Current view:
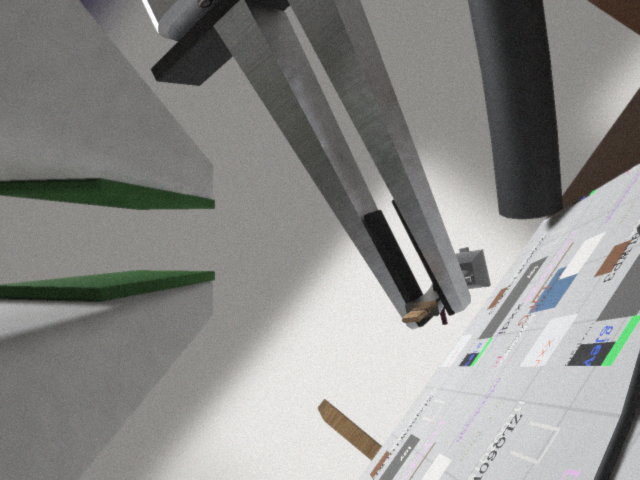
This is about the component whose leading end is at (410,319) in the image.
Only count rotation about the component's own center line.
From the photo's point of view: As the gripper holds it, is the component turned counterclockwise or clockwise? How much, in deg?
15° clockwise

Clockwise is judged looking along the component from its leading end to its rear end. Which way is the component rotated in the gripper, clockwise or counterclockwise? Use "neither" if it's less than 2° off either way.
clockwise

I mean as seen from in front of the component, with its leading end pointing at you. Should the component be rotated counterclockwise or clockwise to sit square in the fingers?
counterclockwise

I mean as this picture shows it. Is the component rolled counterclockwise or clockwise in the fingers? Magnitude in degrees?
15° clockwise
